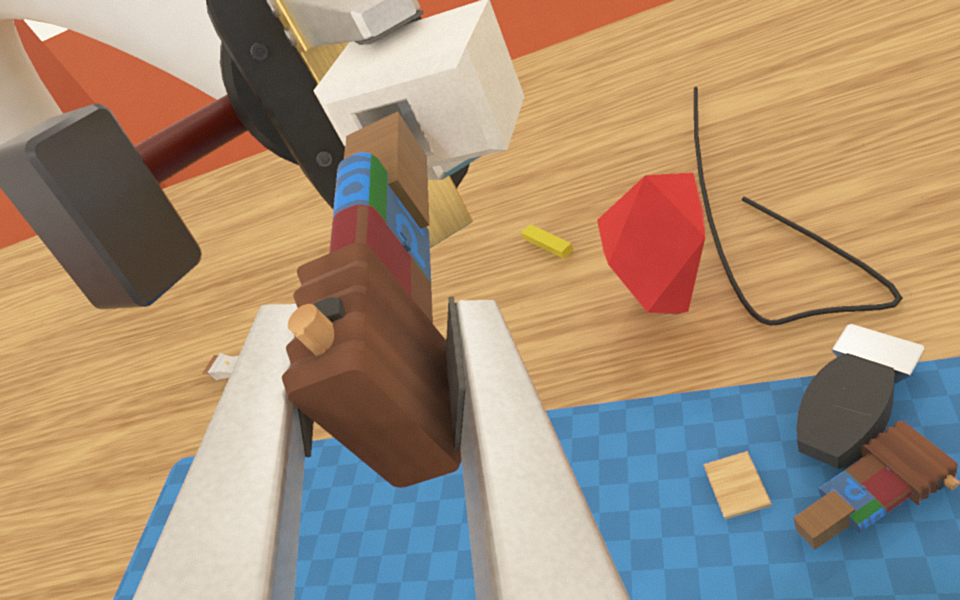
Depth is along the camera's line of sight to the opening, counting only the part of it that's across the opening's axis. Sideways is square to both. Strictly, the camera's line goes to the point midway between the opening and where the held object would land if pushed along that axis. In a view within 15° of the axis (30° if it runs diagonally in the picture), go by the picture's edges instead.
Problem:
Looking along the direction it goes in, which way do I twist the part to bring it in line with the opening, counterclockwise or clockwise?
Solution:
Twist it 4° clockwise.
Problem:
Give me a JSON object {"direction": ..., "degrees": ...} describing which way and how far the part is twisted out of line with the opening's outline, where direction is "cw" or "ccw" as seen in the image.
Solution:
{"direction": "ccw", "degrees": 4}
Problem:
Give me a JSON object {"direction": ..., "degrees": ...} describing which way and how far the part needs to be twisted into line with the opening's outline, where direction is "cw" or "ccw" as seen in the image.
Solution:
{"direction": "cw", "degrees": 4}
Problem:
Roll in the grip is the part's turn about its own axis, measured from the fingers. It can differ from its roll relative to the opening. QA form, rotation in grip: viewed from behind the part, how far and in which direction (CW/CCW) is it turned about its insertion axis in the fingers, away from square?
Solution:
30° CCW
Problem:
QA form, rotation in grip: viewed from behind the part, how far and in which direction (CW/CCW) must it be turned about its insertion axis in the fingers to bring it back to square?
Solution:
30° CW
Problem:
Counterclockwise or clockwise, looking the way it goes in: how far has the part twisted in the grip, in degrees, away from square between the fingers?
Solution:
counterclockwise, 30 degrees
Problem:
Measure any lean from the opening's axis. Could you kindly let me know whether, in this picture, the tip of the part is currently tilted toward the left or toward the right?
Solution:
The tip is tilted toward the left.
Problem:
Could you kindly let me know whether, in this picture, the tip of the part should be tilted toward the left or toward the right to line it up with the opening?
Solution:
The tip should be tilted toward the right.
